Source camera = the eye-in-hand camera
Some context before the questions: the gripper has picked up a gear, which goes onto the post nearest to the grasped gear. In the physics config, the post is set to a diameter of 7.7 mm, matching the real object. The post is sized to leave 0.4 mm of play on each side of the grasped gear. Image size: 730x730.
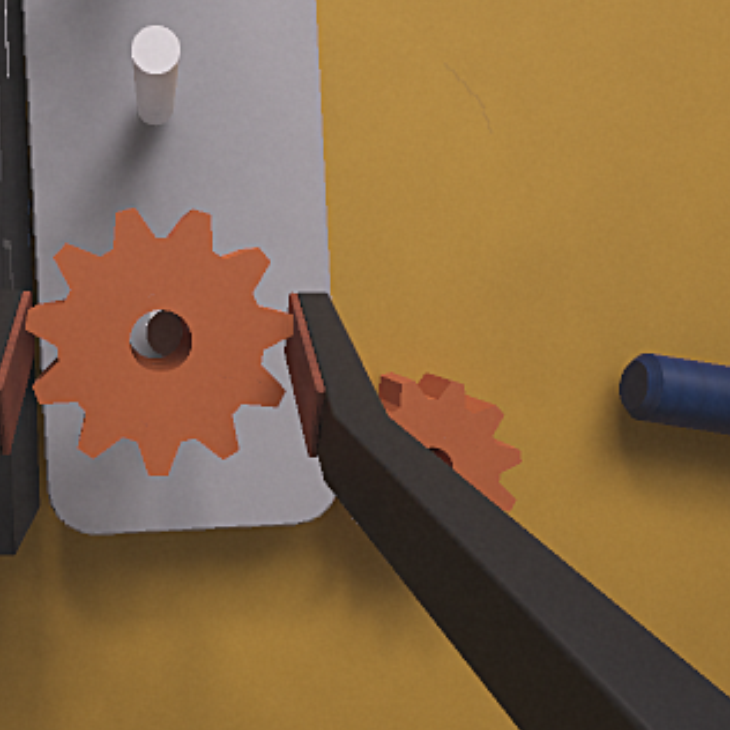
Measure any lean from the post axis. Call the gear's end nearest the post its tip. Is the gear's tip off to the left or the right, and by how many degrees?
The left, 3°
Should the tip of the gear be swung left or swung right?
It should be swung right.
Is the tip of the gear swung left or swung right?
It's swung left.
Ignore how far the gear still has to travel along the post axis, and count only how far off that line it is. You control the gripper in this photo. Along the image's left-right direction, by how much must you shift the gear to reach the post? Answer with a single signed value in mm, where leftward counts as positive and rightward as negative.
-2 mm
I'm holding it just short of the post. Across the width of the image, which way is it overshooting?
To the left.
